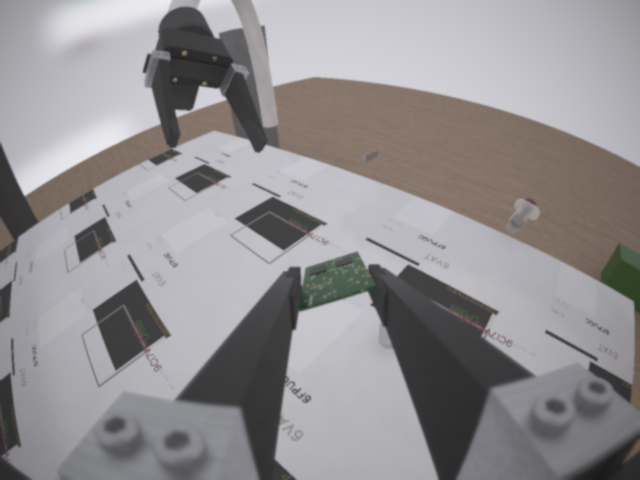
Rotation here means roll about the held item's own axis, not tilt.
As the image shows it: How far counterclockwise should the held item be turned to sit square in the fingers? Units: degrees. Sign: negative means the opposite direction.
-16
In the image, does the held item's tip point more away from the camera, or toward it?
away
